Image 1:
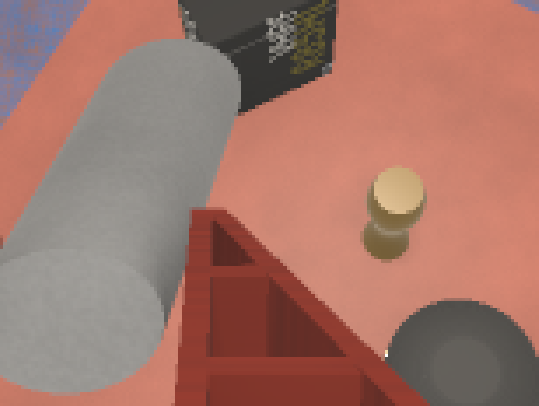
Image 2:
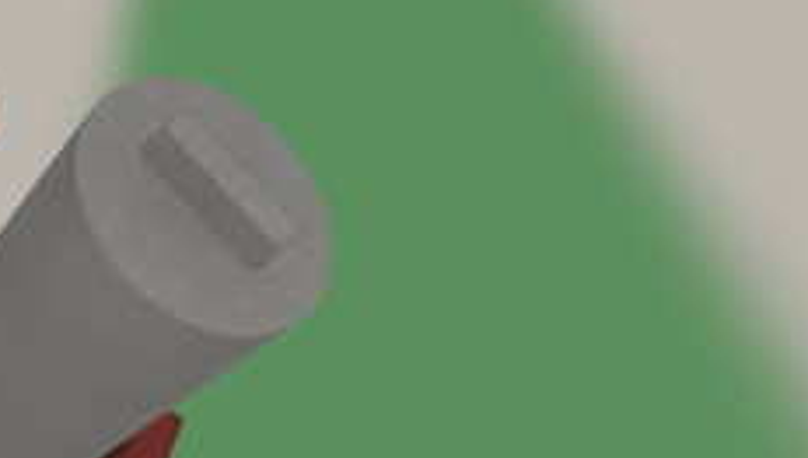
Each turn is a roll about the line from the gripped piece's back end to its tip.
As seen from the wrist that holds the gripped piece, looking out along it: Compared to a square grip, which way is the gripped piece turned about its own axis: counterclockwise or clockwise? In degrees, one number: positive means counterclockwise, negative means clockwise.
18

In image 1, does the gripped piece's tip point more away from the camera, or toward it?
Away
